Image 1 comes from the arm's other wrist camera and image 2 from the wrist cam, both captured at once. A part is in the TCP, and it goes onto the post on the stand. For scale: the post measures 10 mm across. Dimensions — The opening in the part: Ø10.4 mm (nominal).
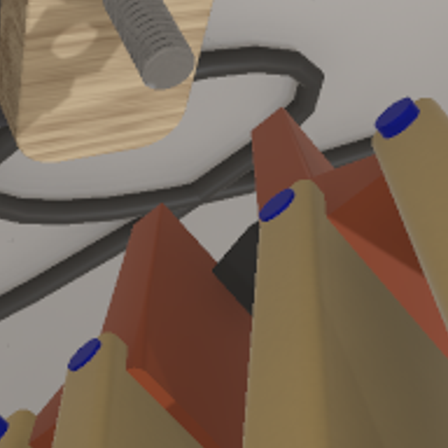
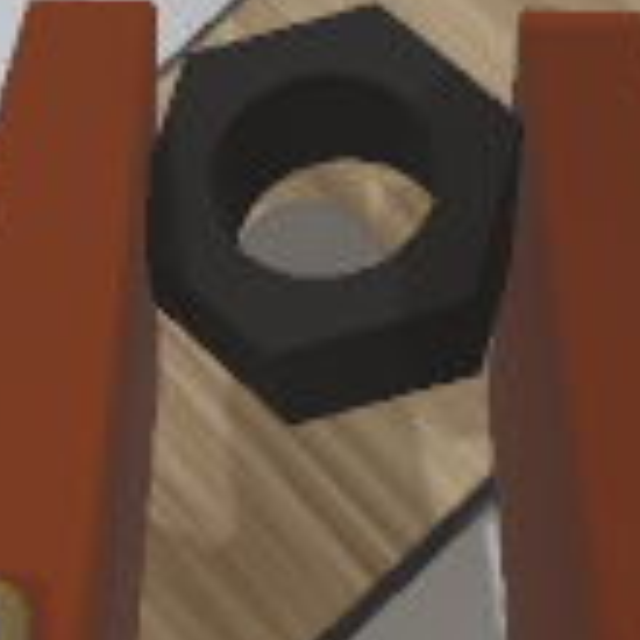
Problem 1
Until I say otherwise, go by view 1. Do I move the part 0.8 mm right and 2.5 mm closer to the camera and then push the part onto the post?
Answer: Not yet. That move goes the wrong way. Tilt the part's rear end 14.1 degrees left and 17.5 degrees closer to the camera, pivoting on its leading end. Move the part 0.8 mm right and 2.5 mm farther from the camera. Then push it straight on.
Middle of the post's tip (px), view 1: (169, 69)
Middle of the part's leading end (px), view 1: (255, 239)
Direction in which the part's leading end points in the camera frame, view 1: [-0.66, -0.72, 0.22]
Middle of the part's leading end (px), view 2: (342, 256)
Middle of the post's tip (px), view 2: (307, 276)
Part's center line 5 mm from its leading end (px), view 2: (331, 208)
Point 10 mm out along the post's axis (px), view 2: (314, 260)
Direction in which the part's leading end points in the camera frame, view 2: [0.12, 0.43, 0.89]
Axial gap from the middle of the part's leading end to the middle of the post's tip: 38.2 mm
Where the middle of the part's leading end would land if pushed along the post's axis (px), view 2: (308, 317)
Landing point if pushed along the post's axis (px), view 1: (160, 63)
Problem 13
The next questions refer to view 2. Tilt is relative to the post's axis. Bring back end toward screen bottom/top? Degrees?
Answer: Toward screen bottom, 20.5°
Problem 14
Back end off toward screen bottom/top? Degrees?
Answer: Toward screen top, 20.5°
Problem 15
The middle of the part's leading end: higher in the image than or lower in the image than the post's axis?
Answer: Lower
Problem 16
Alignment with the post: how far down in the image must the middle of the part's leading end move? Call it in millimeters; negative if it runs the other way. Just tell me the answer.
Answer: -2.6
